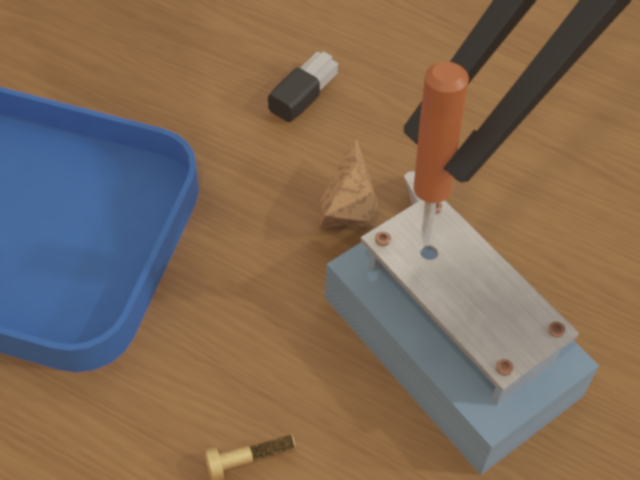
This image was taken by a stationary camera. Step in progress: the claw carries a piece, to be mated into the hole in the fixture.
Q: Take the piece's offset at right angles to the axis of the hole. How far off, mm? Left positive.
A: 1.9 mm
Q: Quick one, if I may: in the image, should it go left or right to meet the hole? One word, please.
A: right
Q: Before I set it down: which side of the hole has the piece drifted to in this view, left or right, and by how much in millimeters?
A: Left, 1.9 millimeters
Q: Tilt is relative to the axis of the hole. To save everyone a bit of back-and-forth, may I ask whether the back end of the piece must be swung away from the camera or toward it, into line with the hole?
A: Toward
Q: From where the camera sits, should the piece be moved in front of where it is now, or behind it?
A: behind
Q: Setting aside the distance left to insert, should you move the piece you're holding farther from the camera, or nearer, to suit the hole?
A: Farther
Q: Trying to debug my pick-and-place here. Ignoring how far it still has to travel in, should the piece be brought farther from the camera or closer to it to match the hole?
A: Farther
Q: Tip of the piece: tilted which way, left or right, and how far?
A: 2° to the right
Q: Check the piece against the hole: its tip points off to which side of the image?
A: Right
